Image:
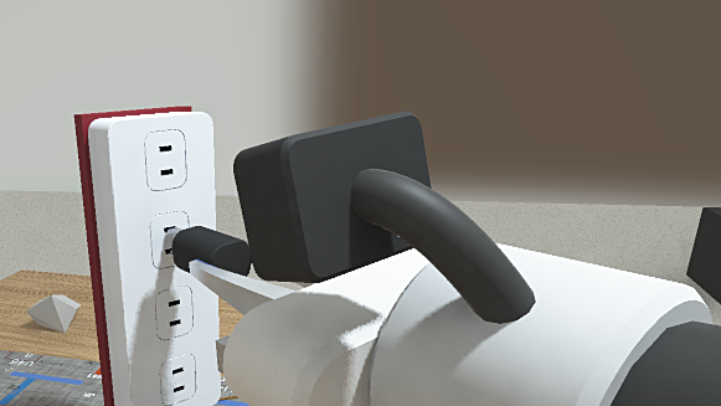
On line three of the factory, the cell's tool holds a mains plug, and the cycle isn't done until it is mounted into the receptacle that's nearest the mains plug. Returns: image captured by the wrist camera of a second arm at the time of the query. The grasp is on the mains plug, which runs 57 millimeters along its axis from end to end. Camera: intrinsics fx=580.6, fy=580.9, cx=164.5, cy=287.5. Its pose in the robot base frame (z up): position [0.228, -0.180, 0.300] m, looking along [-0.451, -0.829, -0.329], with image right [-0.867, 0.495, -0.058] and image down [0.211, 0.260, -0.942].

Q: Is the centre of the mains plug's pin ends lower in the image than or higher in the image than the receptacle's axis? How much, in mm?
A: Higher, 0.5 mm
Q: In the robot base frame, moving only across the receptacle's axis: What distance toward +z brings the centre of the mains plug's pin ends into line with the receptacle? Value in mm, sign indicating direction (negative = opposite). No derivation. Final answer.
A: -0.1
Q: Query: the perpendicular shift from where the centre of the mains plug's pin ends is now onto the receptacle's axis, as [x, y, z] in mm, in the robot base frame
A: [1.0, 0.0, -0.1]
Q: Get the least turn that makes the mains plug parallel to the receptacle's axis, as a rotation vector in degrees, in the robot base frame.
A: [1, 0, -1]
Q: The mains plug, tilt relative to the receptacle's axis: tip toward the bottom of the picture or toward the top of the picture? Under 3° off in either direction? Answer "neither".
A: neither
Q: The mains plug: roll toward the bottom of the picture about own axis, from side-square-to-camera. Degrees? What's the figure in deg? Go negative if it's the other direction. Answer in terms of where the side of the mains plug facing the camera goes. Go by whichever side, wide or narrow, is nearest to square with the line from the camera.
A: +33
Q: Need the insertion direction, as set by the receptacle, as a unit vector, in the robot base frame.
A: [0.00, -1.00, 0.00]
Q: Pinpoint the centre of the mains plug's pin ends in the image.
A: (173, 240)
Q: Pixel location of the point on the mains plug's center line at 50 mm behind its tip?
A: (224, 260)
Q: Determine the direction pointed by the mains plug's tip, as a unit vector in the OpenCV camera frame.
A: [-0.51, -0.27, 0.82]
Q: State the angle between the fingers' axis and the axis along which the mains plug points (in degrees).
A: 0°
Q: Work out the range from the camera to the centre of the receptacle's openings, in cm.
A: 33.5 cm
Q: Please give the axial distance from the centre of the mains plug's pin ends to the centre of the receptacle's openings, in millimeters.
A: 1.2 mm
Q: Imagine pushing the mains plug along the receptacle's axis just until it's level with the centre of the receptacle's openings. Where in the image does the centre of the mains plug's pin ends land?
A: (172, 239)
